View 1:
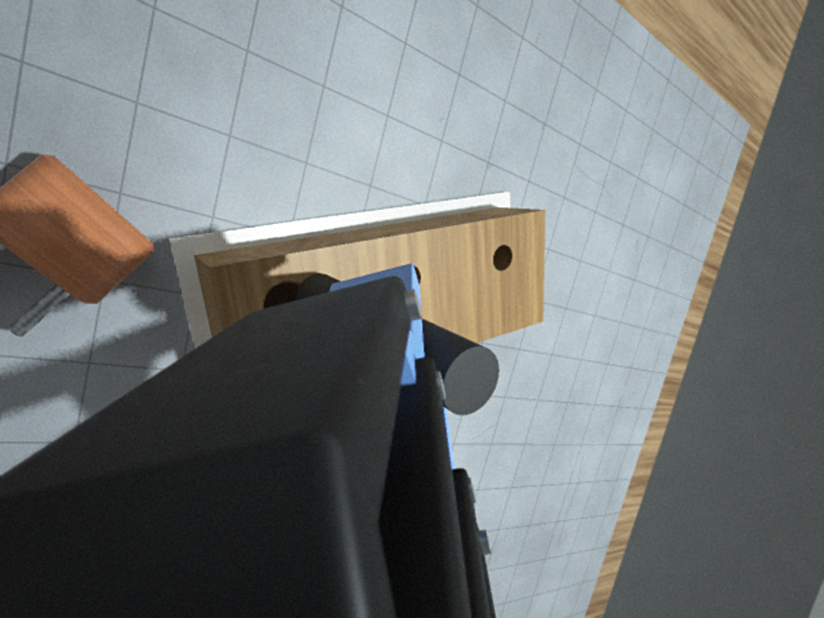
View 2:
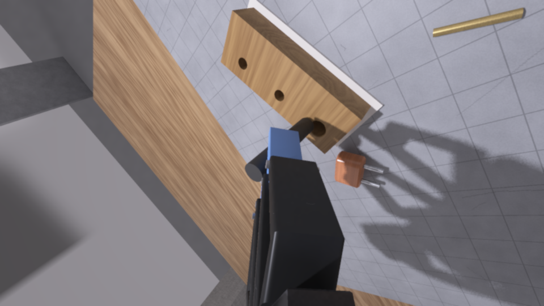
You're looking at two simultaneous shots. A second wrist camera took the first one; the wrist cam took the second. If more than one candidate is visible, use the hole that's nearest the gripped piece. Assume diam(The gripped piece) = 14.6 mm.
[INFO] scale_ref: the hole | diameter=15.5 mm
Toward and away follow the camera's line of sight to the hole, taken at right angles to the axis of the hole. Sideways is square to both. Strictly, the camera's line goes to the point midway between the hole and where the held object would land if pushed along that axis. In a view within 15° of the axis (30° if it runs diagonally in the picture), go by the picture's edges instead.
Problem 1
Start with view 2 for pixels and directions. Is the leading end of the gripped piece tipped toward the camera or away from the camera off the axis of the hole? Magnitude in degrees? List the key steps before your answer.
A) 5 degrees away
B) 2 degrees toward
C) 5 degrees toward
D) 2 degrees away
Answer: Leading end at (306, 125)
50 mm back along its center line: (275, 152)
If it were straight, that would be at (275, 154)
The difference has a component of 1.5 px toward the camera
At about 0.86 px/mm, that's 1.5 / 0.86 = 1.7 mm
Its back end leans asin(1.7 / 50) = 2° that way, so its leading end points away from the camera
So: D
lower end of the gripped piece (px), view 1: (318, 295)
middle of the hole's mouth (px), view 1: (288, 306)
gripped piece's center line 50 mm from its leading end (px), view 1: (400, 341)
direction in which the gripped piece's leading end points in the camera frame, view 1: [-0.54, -0.27, 0.80]
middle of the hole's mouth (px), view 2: (317, 129)
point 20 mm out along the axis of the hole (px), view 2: (307, 139)
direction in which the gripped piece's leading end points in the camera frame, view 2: [0.55, -0.49, 0.67]
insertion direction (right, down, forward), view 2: [0.55, -0.52, 0.65]
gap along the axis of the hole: 3.2 mm
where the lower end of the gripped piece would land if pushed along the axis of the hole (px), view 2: (308, 123)
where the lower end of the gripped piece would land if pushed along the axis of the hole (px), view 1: (314, 293)
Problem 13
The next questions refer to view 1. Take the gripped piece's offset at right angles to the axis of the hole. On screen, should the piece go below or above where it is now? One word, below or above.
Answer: below
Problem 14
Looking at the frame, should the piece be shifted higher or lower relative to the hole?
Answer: Lower
